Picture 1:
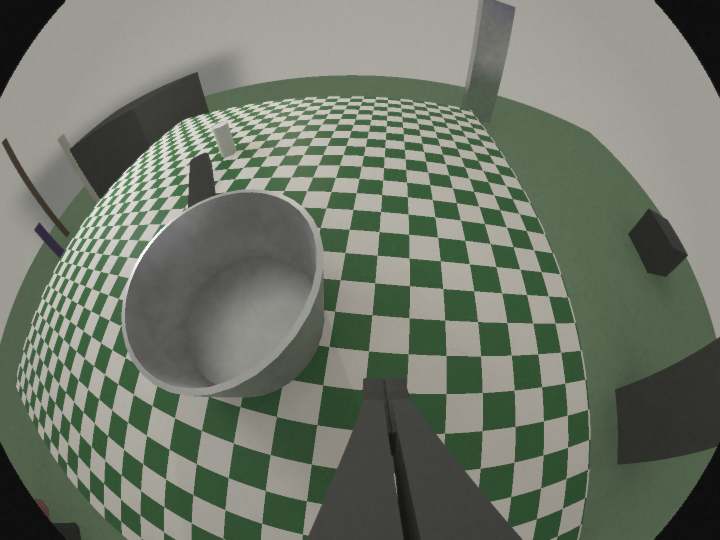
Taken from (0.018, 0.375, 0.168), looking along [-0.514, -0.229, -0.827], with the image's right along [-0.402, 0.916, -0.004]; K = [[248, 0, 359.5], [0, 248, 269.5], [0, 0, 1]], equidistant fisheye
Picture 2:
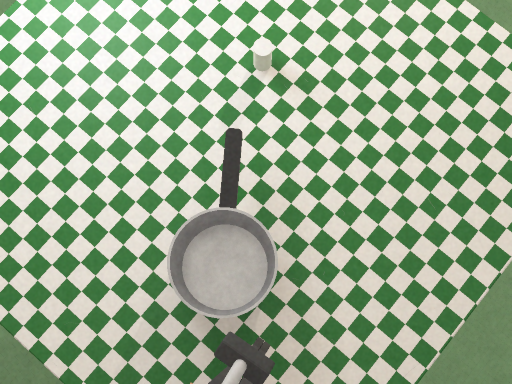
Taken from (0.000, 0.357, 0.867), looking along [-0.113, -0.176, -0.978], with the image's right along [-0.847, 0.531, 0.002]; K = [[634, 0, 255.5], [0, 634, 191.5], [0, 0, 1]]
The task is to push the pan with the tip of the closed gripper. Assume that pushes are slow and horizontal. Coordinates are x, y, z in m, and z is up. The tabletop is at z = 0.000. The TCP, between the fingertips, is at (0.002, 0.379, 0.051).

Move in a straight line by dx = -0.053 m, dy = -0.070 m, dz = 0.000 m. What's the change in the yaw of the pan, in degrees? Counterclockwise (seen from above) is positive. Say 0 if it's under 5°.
20

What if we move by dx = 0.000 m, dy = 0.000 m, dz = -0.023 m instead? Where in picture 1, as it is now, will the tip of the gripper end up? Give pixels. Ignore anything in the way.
(379, 393)
